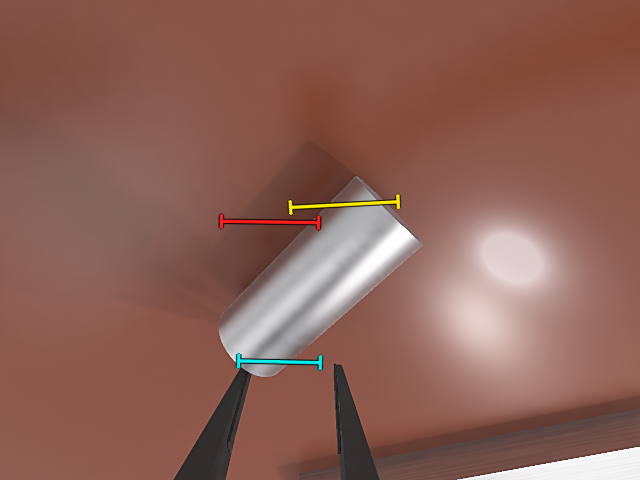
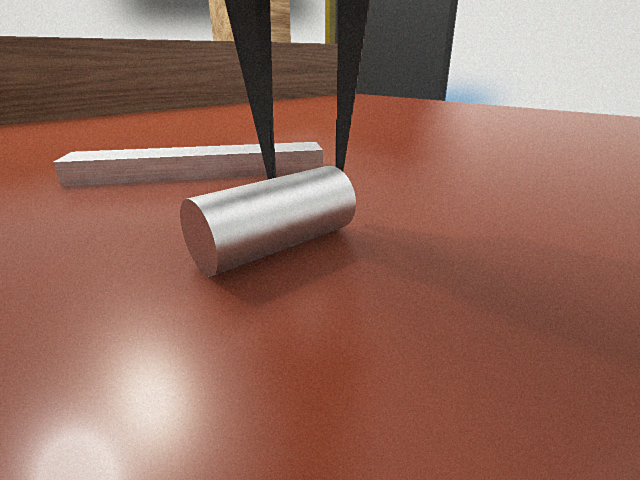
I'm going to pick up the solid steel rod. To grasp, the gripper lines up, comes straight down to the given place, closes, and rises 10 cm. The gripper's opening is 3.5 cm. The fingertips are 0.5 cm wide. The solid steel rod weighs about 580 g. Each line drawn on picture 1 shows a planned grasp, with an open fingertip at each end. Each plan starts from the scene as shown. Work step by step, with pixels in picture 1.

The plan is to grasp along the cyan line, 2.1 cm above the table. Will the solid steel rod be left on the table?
Open fingertips: (238, 360) and (320, 362)
Way in: clear.
The fingers overlap it by 1.1 cm from their tips.
They meet a corner or a slope.
That's too steep for friction to hold.
Answer: Yes.

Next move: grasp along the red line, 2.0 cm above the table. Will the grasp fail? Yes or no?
Open fingertips: (221, 221) and (318, 222)
Way in: a finger hits the solid steel rod at (327, 237).
Answer: Yes
